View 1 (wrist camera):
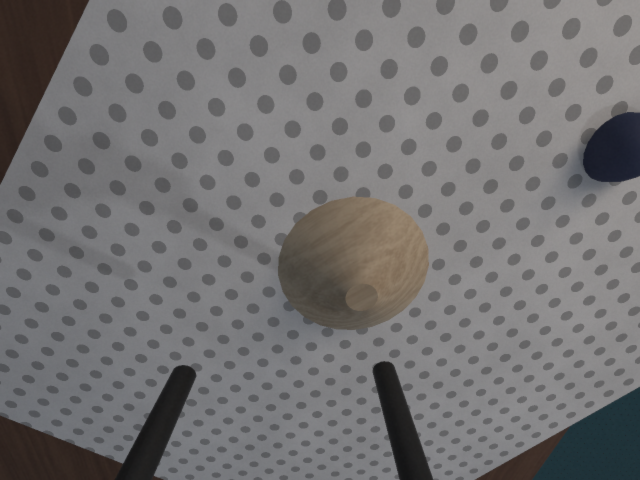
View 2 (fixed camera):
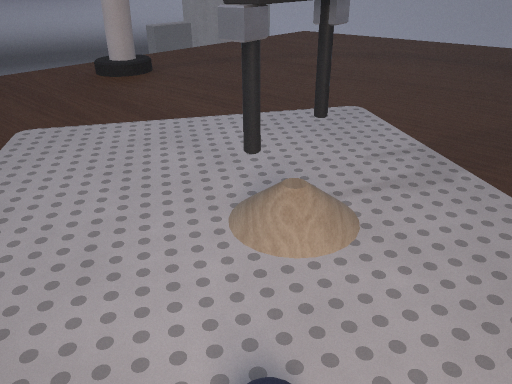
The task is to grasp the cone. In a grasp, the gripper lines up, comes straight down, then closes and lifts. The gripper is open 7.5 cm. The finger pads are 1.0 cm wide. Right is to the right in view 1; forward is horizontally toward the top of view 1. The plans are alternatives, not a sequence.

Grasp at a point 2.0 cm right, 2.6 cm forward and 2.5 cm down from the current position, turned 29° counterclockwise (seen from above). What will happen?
It slips out of the fingers as they lift.

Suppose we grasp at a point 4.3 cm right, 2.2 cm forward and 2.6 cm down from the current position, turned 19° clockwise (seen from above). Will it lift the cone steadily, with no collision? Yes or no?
No
